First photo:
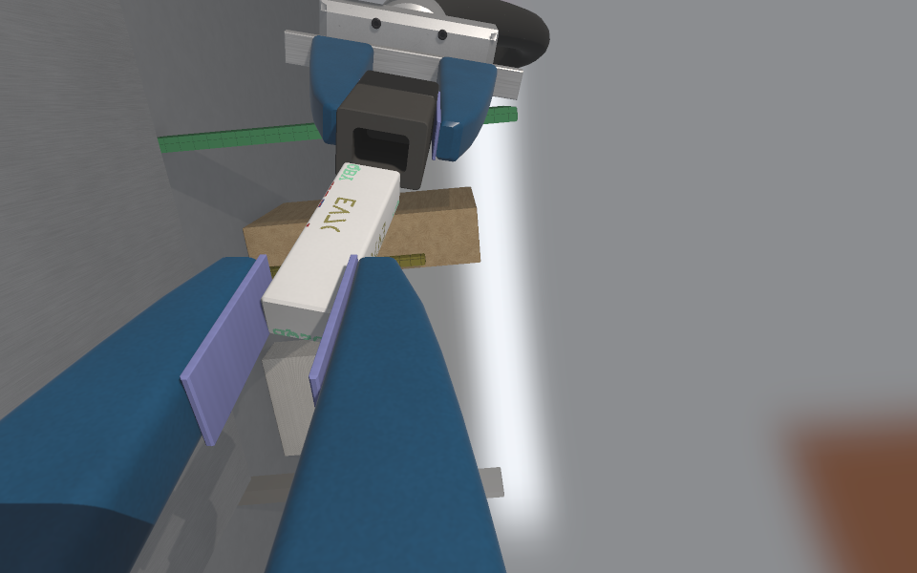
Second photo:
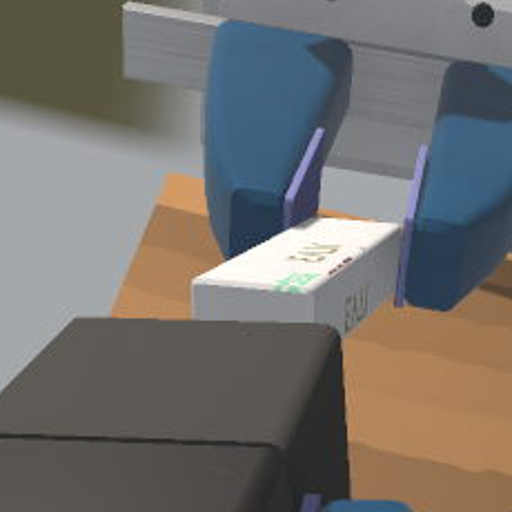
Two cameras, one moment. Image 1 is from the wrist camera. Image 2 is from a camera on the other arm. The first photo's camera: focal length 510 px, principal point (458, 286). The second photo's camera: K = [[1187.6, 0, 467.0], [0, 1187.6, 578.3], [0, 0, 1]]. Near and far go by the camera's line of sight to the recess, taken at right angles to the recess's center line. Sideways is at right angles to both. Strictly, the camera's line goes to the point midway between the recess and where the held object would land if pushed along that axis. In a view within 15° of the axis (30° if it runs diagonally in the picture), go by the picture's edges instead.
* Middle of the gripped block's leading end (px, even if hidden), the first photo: (372, 182)
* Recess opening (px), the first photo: (380, 150)
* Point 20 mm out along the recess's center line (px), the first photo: (368, 176)
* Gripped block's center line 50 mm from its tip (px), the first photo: (309, 306)
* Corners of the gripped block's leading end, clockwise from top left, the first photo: (346, 163), (398, 172), (397, 201), (347, 192)
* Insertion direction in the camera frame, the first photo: [0.04, -0.59, 0.81]
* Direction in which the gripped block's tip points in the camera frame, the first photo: [0.14, -0.67, 0.72]
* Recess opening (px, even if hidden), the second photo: (215, 423)
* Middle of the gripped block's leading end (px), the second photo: (250, 326)
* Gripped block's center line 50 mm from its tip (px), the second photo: (348, 258)
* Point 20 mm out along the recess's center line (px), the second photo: (256, 353)
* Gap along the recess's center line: 26.2 mm
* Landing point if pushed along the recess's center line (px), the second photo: (196, 414)
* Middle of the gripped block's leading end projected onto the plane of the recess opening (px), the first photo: (386, 148)
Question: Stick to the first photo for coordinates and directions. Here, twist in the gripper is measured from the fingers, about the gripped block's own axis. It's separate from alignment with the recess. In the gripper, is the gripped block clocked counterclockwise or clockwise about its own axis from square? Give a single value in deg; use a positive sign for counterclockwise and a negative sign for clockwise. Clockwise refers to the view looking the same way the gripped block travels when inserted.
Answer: -6
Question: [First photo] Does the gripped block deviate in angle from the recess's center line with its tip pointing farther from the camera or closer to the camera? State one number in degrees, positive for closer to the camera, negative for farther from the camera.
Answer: +9
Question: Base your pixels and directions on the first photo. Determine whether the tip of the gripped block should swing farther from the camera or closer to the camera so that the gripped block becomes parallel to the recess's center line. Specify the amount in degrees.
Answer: Farther, 9°
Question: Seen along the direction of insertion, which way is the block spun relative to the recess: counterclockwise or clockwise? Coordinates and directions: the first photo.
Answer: It's spun counterclockwise.
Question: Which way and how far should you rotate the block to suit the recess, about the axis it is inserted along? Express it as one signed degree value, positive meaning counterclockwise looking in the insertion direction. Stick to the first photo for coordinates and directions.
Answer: -2°
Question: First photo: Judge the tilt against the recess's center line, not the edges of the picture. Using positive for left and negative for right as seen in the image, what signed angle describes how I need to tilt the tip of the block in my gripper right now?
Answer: 2°
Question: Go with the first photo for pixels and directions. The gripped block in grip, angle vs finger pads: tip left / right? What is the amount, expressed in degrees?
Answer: Right, 9°
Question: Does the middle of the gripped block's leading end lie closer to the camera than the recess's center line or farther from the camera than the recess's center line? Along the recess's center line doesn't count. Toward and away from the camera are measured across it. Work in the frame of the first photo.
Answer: Closer
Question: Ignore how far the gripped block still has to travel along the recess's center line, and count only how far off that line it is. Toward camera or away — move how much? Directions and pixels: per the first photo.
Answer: 1.6 mm away from the camera.
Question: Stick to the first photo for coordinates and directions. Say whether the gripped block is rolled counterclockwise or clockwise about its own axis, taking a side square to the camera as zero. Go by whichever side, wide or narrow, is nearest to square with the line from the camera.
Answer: Counterclockwise
